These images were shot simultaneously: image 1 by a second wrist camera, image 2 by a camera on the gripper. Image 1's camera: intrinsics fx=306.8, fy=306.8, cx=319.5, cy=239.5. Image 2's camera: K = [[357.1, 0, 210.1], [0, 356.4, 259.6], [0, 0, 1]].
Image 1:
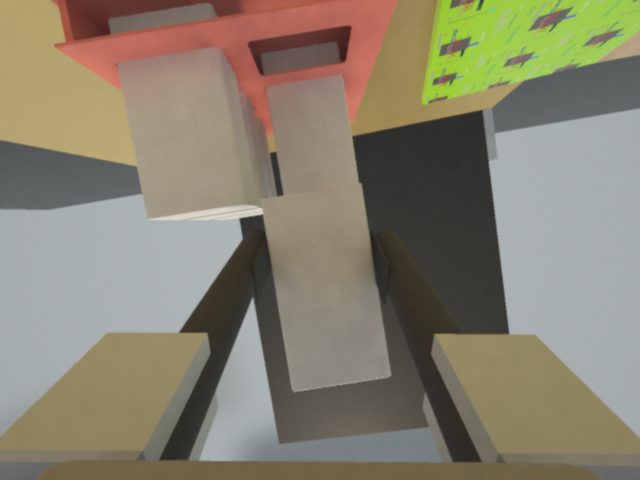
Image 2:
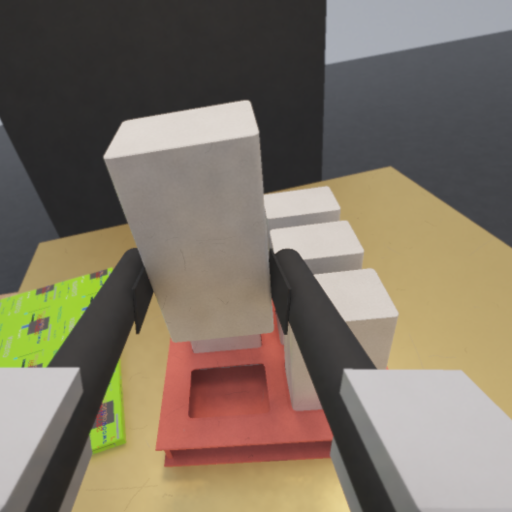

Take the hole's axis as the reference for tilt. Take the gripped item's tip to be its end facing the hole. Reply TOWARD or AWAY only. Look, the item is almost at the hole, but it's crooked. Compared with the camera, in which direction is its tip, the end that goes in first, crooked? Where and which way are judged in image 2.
AWAY

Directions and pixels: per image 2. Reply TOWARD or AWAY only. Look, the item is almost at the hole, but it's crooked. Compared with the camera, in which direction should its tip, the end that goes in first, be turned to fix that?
TOWARD

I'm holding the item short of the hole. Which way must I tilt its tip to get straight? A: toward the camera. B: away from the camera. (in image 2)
A

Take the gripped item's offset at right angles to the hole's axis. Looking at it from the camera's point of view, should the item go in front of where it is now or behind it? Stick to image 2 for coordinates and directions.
behind

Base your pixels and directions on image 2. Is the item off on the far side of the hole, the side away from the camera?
No

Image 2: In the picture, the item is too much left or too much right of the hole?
Too much right
